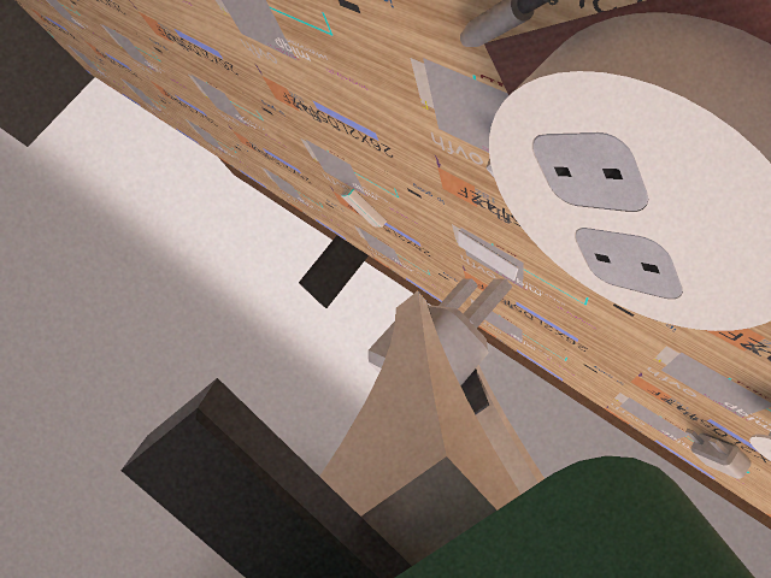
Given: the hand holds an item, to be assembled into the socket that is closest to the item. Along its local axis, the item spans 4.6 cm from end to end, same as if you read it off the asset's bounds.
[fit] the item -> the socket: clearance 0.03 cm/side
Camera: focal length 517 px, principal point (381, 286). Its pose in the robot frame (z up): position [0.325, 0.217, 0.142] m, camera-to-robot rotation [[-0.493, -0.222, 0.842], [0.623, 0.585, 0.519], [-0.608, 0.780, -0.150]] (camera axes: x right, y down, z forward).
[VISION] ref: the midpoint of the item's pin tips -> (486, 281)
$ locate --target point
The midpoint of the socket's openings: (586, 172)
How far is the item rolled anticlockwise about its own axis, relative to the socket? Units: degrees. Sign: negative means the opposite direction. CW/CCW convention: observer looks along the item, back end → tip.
17
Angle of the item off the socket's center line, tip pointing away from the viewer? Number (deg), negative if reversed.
0
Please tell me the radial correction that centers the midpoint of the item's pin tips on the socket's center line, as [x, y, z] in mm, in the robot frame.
[0.3, 0.1, 0.0]
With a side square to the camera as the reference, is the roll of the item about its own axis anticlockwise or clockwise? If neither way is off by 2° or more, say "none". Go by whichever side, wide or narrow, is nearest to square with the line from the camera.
Clockwise
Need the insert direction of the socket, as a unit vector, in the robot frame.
[0.00, 0.13, -0.99]
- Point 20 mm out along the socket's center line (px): (553, 209)
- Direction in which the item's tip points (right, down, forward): [0.67, -0.71, 0.21]
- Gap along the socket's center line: 5.74 cm
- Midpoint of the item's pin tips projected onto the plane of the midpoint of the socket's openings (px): (586, 172)
